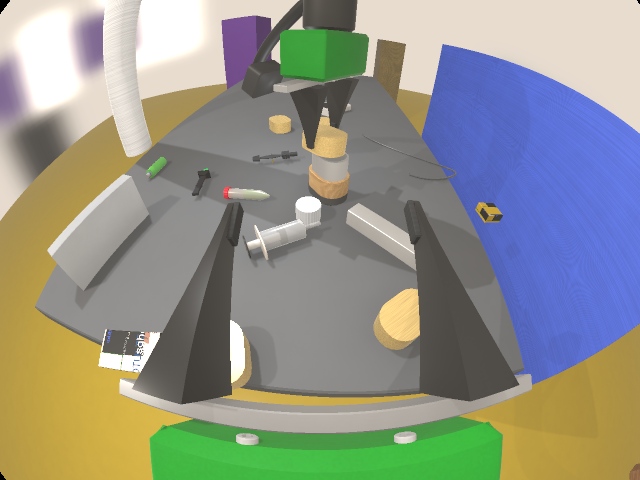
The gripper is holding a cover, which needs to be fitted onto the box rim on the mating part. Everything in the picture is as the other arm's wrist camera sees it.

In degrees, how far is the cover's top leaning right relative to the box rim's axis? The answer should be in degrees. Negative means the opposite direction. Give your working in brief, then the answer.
Bottom at [323, 149]
20 mm back along its center line: [325, 132]
If it were straight, that would be at [323, 132]
The difference has a component of 1.1 px right
At about 0.93 px/mm, that's 1.1 / 0.93 = 1.2 mm
Its top leans asin(1.2 / 20) = 3° that way, so its bottom points left
Answer: 3
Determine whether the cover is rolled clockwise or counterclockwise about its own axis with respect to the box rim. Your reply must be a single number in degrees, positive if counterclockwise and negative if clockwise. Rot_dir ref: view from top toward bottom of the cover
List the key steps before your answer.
Across its bottom, its midline runs from [310, 151] to [334, 146]
Matched to the box rim, that would run from [308, 151] to [336, 147]
So it's rolled about 8° counterclockwise
Answer: 8
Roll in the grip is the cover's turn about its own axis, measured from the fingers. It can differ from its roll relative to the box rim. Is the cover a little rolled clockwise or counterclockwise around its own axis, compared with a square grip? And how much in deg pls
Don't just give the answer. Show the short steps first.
Across its bottom, its midline runs from [310, 151] to [334, 146]
Square in the fingers, that would run from [313, 153] to [331, 145]
So it's rolled about 15° clockwise
Answer: 15° clockwise
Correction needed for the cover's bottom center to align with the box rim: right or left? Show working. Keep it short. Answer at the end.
Bottom at [323, 149], box rim at [330, 152]
Gap along the axis ≈ 8.2 mm
Pushed straight on, it lands at [322, 155]
Its miss has a component of 7.6 px left
Scale that way ≈ 0.88 px/mm
Offset = 7.6 / 0.88 = 8.6 mm
Answer: Right
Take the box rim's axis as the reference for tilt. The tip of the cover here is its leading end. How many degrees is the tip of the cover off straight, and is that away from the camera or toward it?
5°, toward the camera
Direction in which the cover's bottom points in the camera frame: [-0.11, 0.73, 0.68]
